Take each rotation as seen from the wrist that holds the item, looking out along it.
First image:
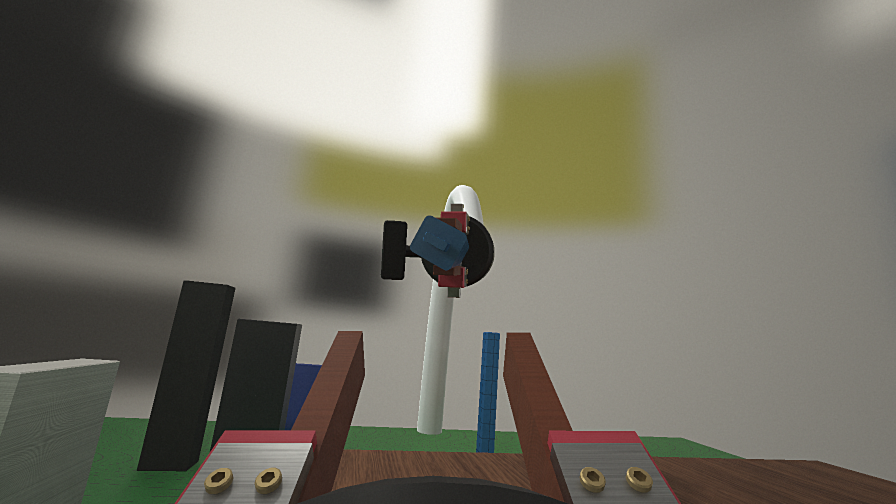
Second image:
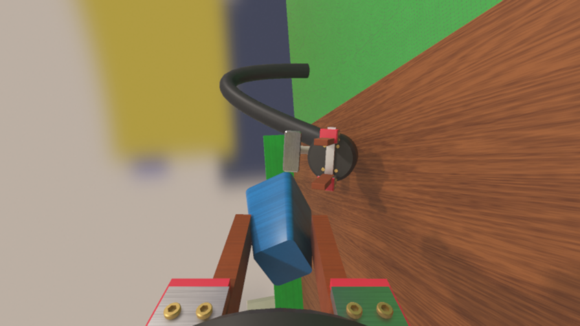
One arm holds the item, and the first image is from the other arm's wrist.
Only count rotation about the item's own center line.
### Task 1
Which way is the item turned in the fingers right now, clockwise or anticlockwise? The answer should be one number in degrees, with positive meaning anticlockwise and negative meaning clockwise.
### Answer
27
